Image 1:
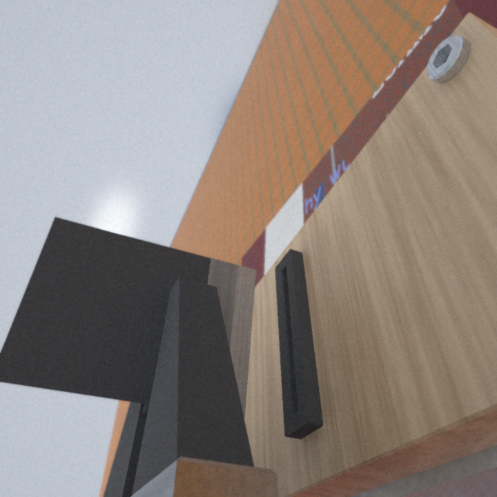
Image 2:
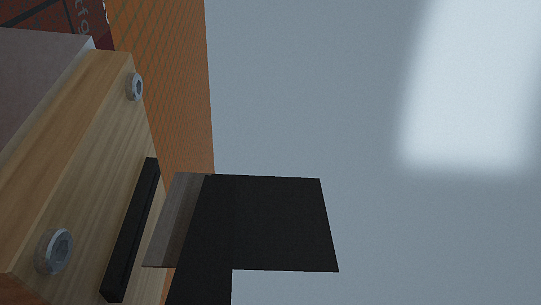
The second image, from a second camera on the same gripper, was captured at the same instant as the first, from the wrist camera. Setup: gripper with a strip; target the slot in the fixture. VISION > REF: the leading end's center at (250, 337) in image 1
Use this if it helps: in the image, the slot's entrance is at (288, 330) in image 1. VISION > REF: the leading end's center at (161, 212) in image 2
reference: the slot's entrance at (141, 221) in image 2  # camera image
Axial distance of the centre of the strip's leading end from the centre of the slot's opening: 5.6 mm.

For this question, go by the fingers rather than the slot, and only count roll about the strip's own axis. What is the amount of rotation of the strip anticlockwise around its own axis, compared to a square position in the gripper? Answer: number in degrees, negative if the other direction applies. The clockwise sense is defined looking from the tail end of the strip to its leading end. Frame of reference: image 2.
-12
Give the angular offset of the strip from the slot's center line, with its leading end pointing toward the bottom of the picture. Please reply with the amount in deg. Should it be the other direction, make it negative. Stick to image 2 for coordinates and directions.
1
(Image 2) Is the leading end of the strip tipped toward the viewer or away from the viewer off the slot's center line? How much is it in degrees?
away, 2°
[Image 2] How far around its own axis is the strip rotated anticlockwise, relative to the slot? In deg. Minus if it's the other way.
-12
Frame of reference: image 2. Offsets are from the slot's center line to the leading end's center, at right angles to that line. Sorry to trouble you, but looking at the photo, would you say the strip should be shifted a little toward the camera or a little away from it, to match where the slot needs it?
away
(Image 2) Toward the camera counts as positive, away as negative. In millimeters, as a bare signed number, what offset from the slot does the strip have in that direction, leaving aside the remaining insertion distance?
4.4
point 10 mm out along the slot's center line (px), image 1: (239, 318)
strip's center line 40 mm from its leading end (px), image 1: (27, 289)
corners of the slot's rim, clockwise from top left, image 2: (156, 171), (157, 175), (122, 285), (120, 282)
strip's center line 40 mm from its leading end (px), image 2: (326, 218)
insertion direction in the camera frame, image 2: [-0.99, -0.07, -0.07]
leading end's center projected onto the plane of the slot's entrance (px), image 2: (137, 210)
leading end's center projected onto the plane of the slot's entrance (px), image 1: (275, 343)
